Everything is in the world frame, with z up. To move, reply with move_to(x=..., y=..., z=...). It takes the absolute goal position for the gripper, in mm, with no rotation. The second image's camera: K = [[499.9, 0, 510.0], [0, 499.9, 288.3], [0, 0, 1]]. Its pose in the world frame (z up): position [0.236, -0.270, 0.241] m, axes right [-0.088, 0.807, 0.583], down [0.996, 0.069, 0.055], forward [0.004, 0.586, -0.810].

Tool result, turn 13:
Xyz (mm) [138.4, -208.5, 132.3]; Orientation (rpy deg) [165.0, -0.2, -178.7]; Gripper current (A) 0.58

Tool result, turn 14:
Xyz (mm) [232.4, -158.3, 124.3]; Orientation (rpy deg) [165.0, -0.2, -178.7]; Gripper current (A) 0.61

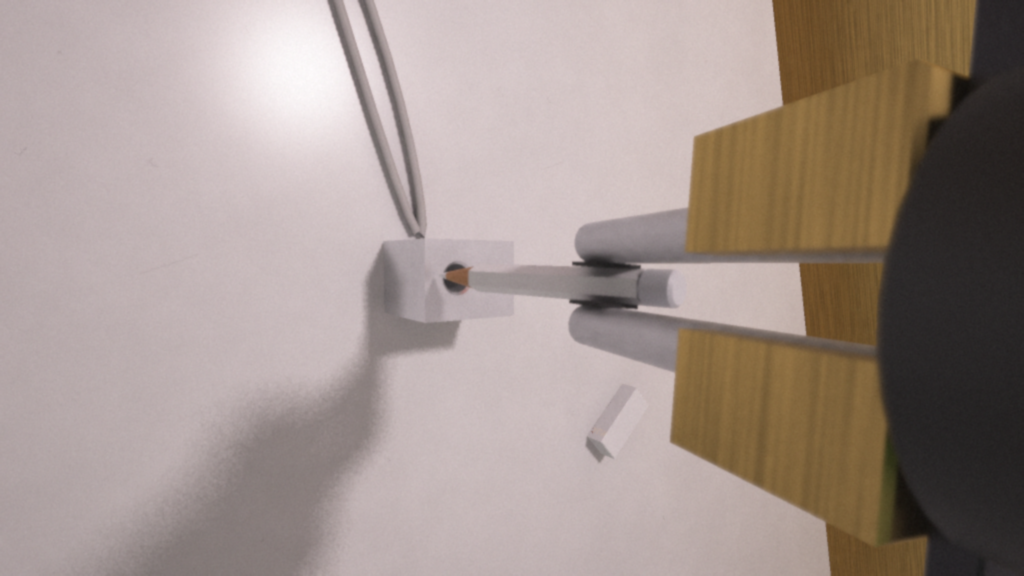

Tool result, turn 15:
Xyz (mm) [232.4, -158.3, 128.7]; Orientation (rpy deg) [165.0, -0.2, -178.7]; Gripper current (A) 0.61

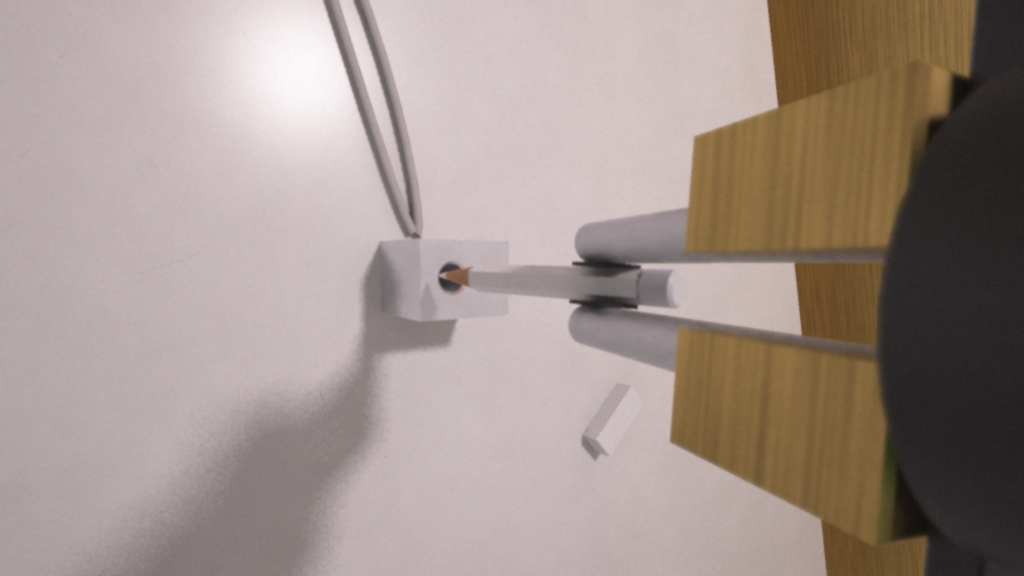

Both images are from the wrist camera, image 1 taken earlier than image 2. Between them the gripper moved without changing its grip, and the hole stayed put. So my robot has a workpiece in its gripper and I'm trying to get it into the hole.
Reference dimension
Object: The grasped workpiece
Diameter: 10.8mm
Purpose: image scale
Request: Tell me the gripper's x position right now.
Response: 232.4 mm

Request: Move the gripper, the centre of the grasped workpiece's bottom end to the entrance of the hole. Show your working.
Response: Now at [232.4, -158.3, 128.7]
Move by [0.5, 11.0, -8.3]
x: 232.4 + 0.5 = 232.9
y: -158.3 + 11.0 = -147.3
z: 128.7 - 8.3 = 120.4
=> move_to(x=232.9, y=-147.3, z=120.4)

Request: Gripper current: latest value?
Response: 0.61 A

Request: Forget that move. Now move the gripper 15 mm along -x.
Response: move_to(x=217.4, y=-158.3, z=128.7)
